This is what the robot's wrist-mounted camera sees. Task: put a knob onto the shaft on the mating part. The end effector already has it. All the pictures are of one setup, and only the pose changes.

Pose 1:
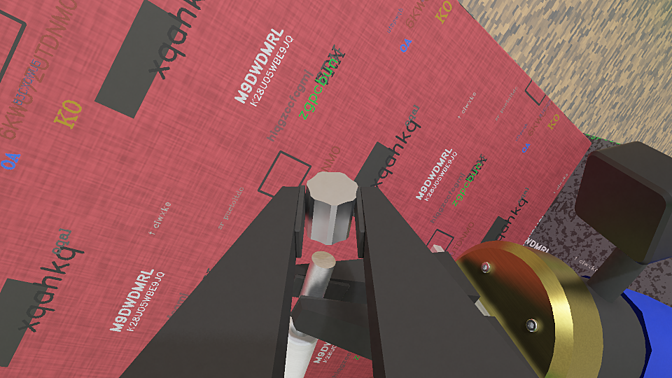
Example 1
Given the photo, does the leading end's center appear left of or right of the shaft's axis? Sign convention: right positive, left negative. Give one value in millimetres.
-2.2
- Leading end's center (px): (327, 227)
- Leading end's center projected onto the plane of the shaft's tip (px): (317, 258)
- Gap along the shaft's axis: 13.4 mm

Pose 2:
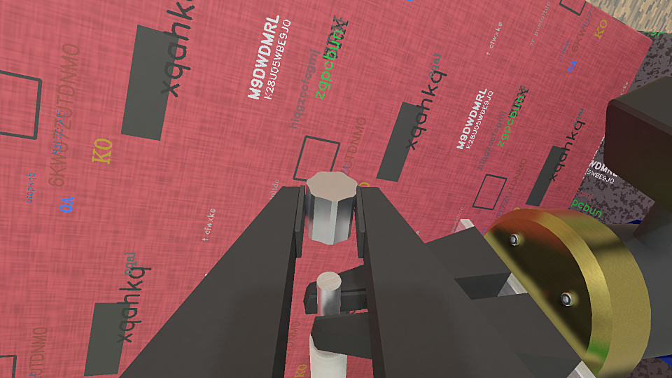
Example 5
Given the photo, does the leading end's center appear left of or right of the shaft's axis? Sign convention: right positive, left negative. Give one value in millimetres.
-0.4
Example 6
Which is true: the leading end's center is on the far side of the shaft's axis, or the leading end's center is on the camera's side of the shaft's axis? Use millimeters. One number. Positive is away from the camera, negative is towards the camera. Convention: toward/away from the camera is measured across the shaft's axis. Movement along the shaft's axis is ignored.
4.3
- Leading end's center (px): (328, 228)
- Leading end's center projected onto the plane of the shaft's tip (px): (328, 271)
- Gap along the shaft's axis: 20.7 mm

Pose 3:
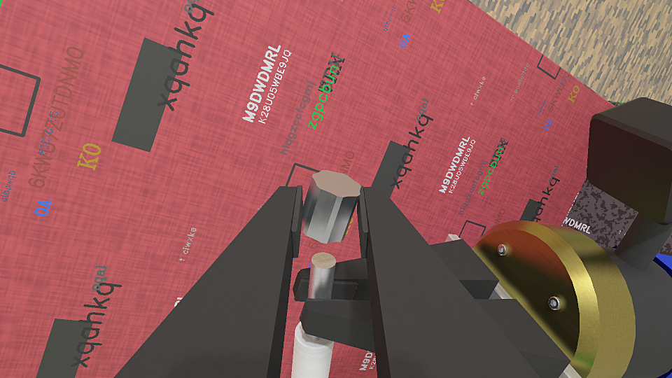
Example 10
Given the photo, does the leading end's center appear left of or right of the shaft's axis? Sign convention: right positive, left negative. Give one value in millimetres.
-1.7
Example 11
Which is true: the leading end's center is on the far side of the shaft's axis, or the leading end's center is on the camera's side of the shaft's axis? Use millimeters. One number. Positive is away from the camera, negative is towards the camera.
-2.5
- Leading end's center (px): (322, 228)
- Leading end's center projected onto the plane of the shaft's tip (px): (318, 264)
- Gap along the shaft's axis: 14.8 mm
